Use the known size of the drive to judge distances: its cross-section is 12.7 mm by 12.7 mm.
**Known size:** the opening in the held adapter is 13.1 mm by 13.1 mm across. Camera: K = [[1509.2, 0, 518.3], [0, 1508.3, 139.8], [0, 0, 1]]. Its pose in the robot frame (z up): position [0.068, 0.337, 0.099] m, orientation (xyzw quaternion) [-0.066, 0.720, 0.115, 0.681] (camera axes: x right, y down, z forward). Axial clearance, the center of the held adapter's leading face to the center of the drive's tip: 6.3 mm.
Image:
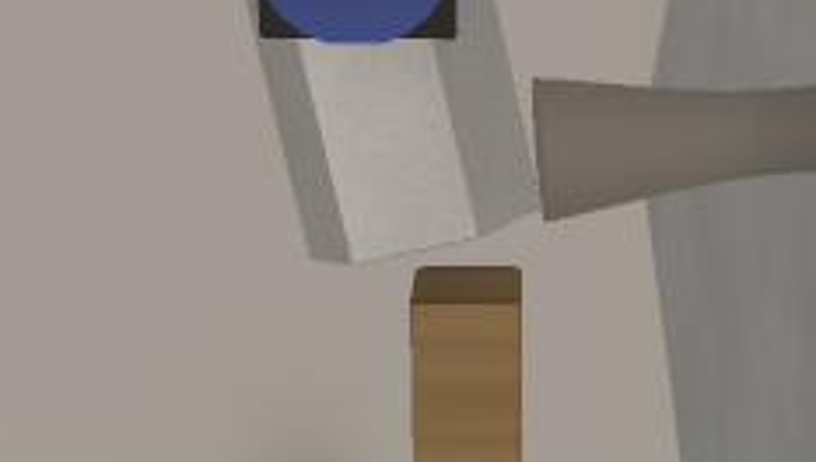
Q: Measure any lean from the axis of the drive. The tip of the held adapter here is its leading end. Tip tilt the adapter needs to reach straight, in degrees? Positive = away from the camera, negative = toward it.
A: +9°
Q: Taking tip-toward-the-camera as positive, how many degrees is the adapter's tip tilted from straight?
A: 9 degrees
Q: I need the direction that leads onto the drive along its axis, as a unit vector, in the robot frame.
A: [0.00, 1.00, 0.06]
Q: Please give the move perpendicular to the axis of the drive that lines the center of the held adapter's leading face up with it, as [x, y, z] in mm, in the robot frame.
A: [-0.3, 0.3, -4.7]
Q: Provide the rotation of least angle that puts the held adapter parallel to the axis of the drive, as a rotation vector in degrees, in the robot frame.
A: [13, 1, -9]
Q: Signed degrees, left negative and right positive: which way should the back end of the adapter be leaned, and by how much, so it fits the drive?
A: +13°
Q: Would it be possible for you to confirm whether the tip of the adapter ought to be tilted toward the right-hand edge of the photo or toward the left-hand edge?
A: It ought to be tilted toward the left-hand edge.
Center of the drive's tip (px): (467, 284)
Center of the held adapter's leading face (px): (426, 234)
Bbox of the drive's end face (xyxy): [409, 266, 521, 304]
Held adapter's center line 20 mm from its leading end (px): (385, 66)
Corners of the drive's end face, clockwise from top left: (416, 266), (521, 266), (521, 304), (409, 304)
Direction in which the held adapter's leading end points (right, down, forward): [0.23, 0.97, 0.10]
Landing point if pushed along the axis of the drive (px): (426, 285)
